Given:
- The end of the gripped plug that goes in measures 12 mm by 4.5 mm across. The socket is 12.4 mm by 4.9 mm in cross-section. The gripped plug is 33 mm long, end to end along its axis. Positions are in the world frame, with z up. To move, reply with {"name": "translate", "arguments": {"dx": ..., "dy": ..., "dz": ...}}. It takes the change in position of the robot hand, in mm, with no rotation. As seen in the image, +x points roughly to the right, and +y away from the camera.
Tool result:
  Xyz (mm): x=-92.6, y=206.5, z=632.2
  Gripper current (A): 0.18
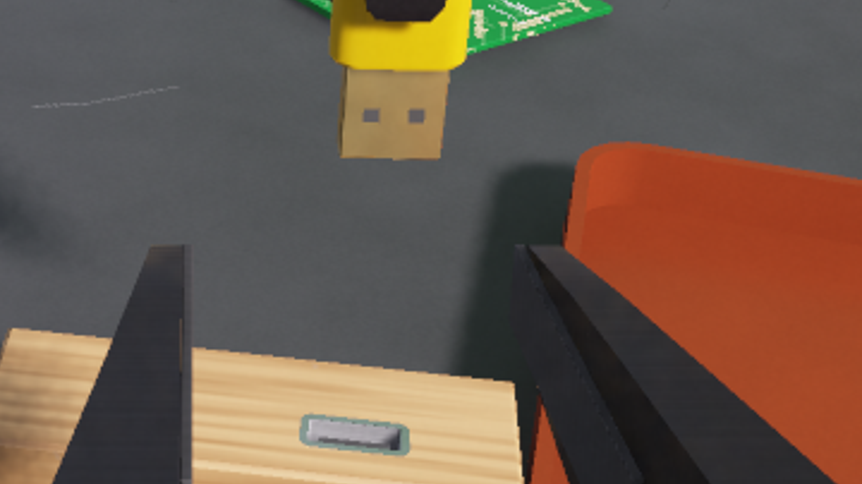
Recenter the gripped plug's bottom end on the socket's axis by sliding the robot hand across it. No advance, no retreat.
{"name": "translate", "arguments": {"dx": 1.0, "dy": 0.1, "dz": 0.0}}
